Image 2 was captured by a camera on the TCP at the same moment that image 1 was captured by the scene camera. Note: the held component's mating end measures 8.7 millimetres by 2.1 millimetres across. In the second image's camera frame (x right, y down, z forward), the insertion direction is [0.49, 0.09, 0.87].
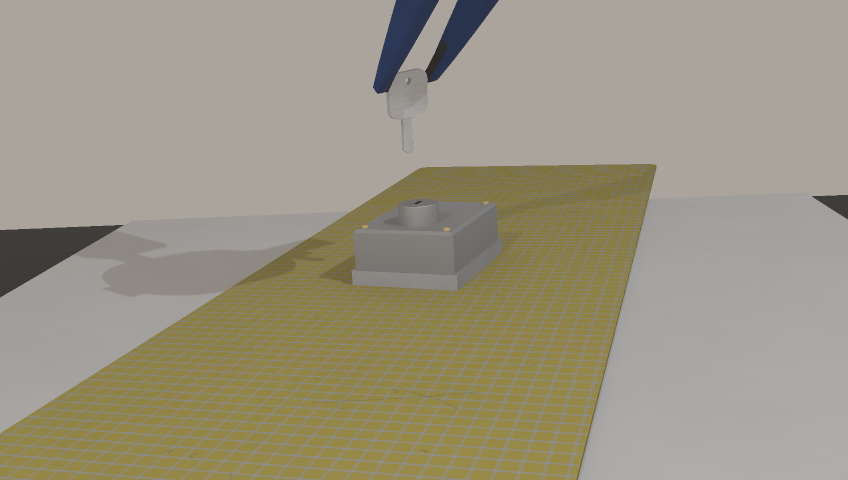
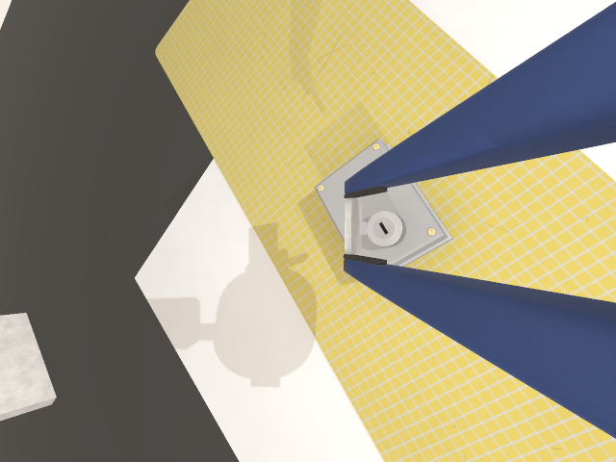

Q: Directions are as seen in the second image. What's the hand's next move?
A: Tilt the held component's tail end 11° away from the camera, pivoting on its tip. Roll it 33° counterclockwise, as seen from its tail end. Shift the held component 3.0 mm up in the image and 1.4 mm toward the camera. Then push it straight in.
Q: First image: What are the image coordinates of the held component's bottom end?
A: [409, 153]
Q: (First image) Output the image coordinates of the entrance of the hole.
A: [417, 202]
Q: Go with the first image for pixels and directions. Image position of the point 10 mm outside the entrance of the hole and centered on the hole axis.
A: [416, 186]
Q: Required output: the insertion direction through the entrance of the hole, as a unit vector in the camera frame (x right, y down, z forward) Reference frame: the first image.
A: [0.06, 0.97, 0.23]
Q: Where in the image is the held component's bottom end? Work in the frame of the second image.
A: [365, 227]
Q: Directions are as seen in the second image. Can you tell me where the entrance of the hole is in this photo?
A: [383, 228]
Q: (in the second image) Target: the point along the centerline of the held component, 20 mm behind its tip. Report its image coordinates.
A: [359, 227]
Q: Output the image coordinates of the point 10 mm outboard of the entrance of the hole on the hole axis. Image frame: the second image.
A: [379, 226]
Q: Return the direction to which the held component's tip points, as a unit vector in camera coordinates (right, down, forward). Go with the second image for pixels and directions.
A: [0.34, 0.00, 0.94]
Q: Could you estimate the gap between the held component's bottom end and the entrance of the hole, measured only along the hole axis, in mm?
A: 30.3
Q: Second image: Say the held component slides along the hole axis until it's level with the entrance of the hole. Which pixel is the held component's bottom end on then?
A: [380, 231]
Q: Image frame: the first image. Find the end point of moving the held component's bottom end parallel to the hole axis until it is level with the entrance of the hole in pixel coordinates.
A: [412, 202]
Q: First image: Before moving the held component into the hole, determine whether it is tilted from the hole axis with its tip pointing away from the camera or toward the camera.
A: away
